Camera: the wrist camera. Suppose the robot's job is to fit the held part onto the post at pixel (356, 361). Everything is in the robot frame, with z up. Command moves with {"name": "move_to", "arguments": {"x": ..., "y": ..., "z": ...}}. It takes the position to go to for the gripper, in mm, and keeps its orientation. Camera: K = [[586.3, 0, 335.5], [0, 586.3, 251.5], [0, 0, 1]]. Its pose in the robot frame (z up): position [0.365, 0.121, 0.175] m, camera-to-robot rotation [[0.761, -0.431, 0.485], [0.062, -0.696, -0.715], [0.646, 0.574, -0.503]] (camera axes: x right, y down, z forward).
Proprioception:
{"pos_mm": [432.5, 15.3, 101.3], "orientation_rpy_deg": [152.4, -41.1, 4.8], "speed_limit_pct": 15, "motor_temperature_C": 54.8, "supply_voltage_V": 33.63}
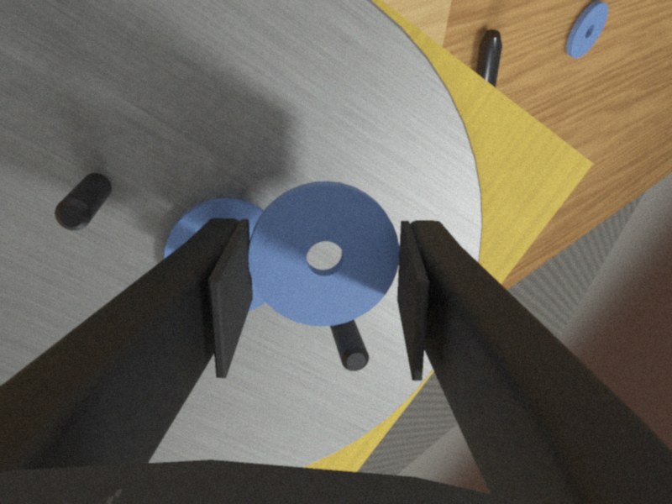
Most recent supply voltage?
33.63 V
